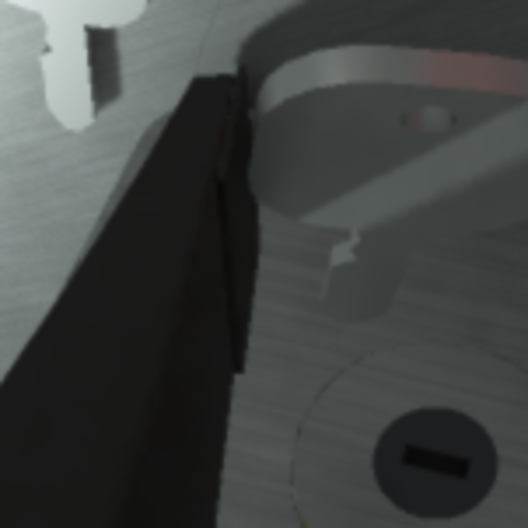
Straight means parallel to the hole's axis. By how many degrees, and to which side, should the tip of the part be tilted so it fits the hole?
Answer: 10° to the right
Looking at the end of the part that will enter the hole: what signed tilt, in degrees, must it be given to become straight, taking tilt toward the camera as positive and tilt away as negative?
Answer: 13°
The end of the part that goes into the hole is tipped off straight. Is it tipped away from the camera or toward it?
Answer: away
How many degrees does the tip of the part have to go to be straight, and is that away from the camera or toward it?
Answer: 13°, toward the camera
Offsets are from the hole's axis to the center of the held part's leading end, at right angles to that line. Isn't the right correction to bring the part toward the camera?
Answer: Yes
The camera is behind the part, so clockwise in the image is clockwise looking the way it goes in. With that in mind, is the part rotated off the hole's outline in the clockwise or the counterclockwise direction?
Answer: It's rotated off in the counterclockwise direction.
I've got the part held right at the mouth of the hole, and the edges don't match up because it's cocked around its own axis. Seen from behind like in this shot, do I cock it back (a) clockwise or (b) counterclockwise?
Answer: a
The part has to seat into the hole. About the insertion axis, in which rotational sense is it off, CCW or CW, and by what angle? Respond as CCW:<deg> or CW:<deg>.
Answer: CCW:17
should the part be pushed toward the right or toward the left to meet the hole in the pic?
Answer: toward the right
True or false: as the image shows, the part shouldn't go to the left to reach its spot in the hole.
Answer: True
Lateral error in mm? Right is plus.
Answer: -8.2 mm
